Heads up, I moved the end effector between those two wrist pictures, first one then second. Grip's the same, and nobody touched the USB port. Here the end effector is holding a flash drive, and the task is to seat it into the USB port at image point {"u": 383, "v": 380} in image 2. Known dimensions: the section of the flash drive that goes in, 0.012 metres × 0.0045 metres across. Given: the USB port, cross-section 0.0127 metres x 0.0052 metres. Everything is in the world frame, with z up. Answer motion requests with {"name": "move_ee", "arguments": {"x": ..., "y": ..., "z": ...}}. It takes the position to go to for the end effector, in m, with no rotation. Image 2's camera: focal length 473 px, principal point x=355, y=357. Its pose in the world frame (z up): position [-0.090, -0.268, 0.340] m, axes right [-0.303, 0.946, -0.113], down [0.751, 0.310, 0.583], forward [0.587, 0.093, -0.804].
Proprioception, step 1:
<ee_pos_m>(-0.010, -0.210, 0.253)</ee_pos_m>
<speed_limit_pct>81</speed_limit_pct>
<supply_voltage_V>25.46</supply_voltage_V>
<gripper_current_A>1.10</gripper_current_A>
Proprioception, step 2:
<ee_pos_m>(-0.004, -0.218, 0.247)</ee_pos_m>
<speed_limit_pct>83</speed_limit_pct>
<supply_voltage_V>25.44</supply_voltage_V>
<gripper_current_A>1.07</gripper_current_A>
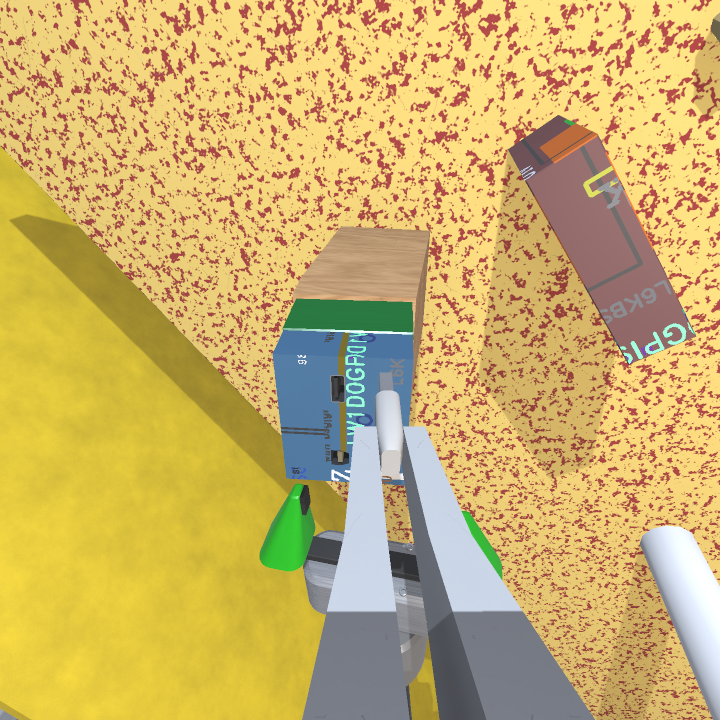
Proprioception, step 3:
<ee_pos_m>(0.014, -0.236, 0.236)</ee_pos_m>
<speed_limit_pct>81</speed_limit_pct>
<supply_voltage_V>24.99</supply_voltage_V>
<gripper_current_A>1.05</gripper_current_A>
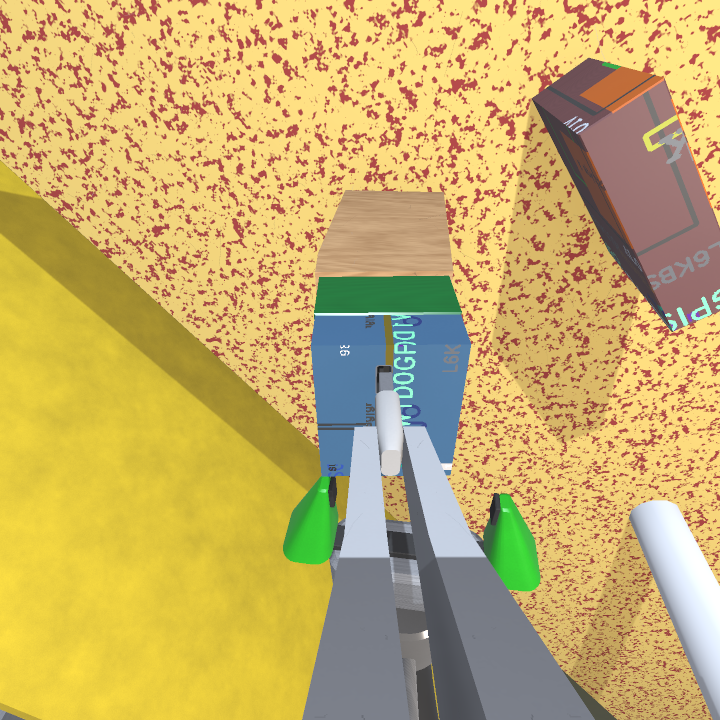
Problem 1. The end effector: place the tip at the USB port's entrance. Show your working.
Now at (0.014, -0.236, 0.236)
Move by (0.000, -0.001, -0.003)
x: 0.014 + 0.000 = 0.014
y: -0.236 - 0.001 = -0.237
z: 0.236 - 0.003 = 0.233
Final answer: {"name": "move_ee", "arguments": {"x": 0.014, "y": -0.237, "z": 0.233}}
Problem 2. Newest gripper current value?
1.05 A
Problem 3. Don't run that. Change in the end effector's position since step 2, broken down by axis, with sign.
(0.018, -0.018, -0.011)
